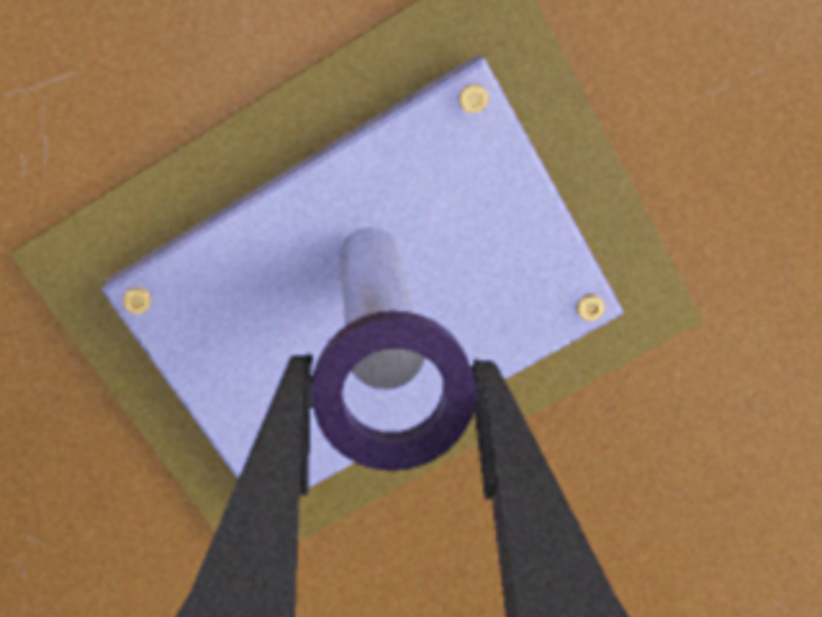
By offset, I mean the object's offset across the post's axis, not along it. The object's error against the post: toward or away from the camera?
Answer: Away

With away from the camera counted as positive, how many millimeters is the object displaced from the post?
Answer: 1.1 mm

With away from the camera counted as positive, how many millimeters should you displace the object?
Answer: -1.1 mm
